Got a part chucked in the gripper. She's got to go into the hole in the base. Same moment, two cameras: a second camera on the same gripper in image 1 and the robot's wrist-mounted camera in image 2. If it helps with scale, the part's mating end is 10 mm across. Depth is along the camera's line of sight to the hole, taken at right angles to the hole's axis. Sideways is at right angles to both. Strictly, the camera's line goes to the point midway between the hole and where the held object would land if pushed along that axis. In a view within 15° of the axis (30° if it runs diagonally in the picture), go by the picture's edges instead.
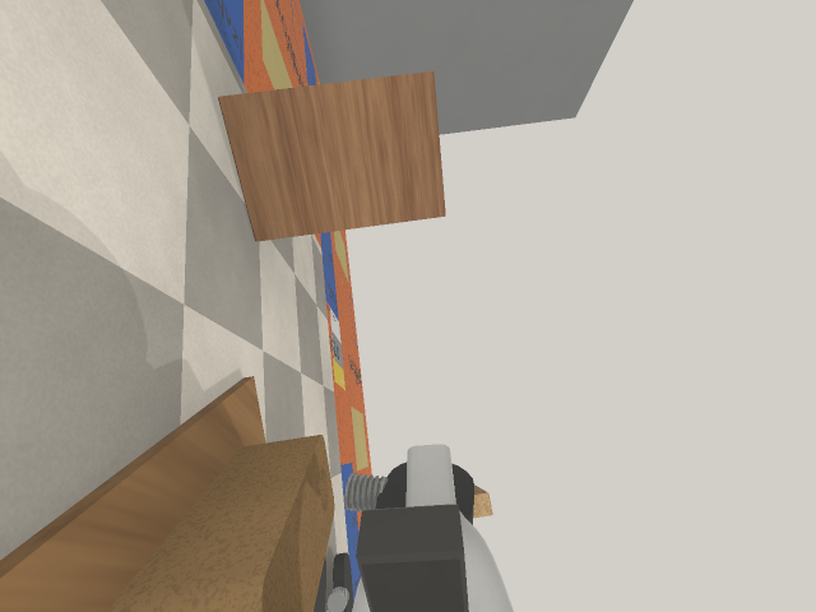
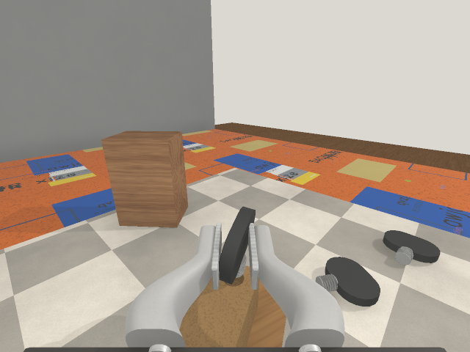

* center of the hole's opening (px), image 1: [324, 488]
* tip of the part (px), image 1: [349, 491]
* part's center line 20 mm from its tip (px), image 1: [419, 500]
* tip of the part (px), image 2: [235, 269]
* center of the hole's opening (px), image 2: [233, 277]
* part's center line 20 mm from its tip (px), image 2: [237, 245]
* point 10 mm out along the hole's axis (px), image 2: [233, 262]
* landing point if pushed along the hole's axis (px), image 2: [235, 279]
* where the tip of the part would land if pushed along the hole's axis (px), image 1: [324, 495]

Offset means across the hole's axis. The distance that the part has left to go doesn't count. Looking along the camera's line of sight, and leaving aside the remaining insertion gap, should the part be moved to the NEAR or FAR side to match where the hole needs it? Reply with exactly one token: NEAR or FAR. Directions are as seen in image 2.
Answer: FAR

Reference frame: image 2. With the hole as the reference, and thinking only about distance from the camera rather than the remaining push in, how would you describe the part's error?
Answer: Closer to the camera than the target

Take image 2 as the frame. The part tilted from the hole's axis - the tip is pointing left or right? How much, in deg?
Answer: 3° left

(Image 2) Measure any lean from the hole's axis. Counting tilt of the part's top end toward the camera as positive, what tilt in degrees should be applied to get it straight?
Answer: -16°

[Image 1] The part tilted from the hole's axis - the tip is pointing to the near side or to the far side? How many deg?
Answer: 9° to the far side

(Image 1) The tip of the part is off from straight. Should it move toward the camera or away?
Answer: toward
